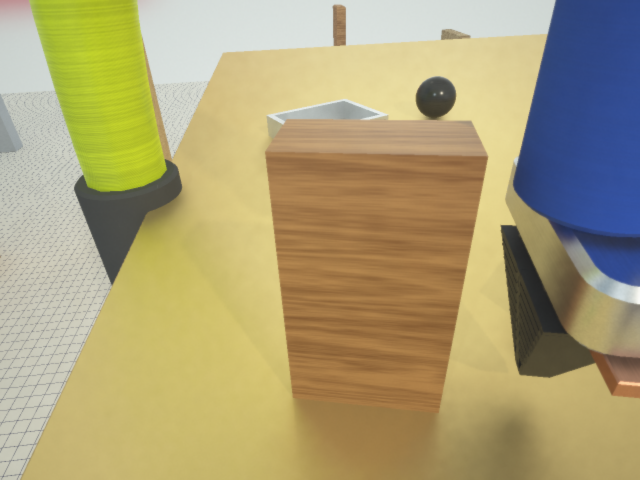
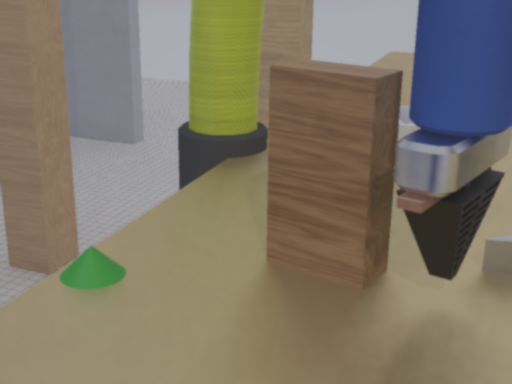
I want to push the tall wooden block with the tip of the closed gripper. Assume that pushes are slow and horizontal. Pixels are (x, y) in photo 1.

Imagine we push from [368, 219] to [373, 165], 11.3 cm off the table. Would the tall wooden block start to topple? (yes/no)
yes
